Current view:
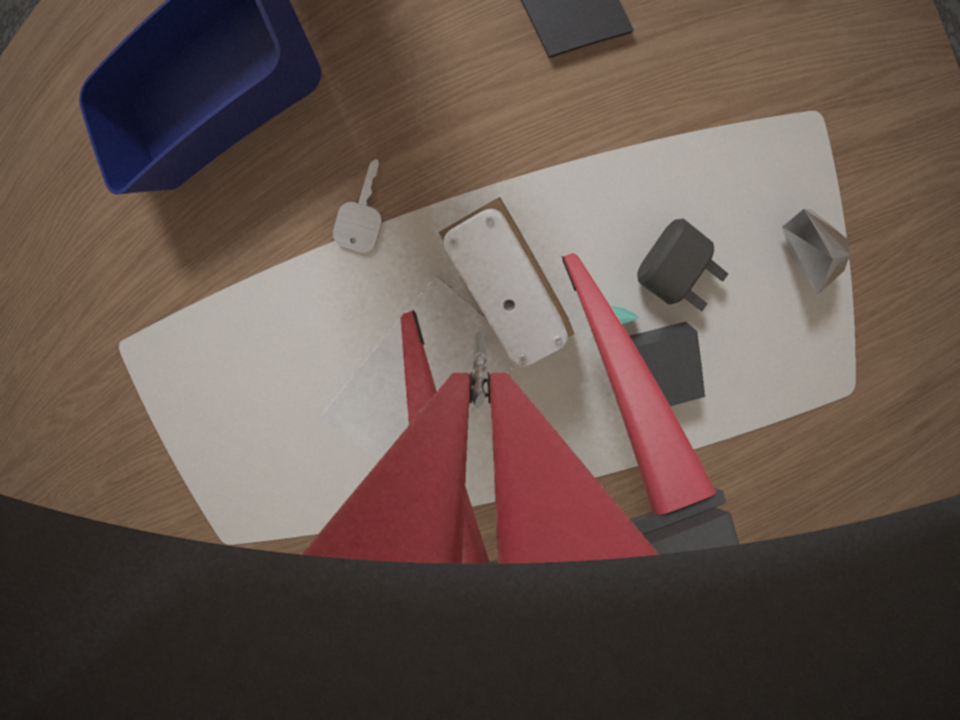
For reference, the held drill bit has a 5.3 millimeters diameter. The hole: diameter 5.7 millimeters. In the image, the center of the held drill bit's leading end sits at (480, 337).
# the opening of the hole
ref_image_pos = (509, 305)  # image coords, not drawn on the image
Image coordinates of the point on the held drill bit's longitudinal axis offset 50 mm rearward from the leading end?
(480, 372)
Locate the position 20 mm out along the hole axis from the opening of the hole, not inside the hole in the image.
(508, 316)
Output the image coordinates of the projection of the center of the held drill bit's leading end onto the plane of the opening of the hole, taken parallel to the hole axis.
(482, 326)
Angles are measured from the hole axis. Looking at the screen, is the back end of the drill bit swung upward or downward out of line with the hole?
upward
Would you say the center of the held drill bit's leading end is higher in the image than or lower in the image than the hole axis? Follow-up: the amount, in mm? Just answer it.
Lower, 11 mm
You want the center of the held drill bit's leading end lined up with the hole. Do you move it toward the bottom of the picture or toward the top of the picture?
Up
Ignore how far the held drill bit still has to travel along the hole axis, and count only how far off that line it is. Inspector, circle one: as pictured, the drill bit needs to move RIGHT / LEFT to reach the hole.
Right
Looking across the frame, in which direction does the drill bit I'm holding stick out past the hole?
To the left.
